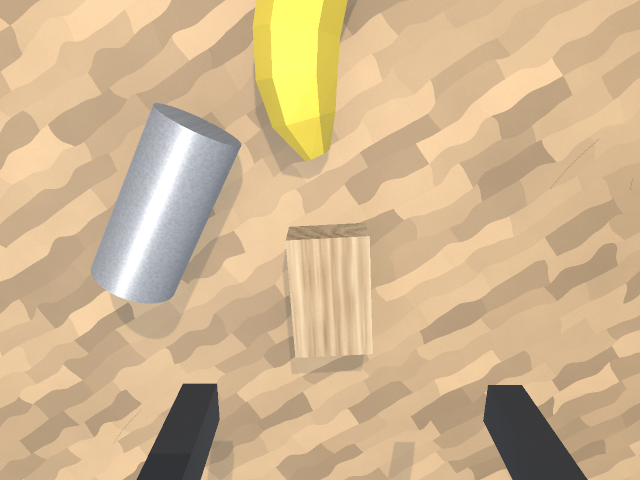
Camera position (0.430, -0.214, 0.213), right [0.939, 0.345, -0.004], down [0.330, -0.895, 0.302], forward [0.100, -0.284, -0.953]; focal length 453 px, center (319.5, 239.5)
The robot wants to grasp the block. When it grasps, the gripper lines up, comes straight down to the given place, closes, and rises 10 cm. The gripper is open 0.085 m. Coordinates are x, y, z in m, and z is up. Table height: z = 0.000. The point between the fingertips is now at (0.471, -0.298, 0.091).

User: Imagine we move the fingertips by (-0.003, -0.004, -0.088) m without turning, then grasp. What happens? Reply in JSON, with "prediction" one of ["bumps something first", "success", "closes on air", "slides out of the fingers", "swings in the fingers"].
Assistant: {"prediction": "success"}

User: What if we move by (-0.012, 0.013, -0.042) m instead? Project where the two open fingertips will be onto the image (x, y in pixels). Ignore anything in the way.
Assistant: (220, 298) and (435, 299)

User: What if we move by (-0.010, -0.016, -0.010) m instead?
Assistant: (185, 412) and (430, 413)

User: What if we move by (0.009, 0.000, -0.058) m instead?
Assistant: (267, 323) and (459, 324)

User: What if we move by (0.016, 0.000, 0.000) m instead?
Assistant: (266, 415) and (530, 417)
